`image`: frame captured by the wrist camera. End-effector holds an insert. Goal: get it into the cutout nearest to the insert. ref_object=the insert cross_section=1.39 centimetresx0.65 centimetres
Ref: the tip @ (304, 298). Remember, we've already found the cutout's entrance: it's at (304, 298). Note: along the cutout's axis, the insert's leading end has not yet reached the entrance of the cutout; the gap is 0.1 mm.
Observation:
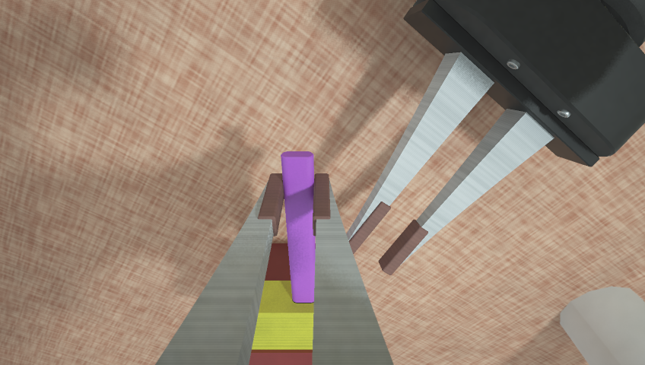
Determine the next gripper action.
It's lined up and straight, so guide it straight in.

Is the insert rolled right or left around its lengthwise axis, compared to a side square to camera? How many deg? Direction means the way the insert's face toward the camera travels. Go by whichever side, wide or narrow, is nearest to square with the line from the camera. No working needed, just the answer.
left, 5°

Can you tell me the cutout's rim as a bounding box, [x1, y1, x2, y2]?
[292, 293, 316, 303]

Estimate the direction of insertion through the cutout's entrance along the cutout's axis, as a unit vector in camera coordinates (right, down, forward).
[0.00, 0.85, 0.53]

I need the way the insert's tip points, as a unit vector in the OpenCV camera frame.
[0.00, 0.85, 0.53]

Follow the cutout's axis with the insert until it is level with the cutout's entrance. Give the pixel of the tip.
(304, 298)

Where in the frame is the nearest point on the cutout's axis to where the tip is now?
(304, 298)
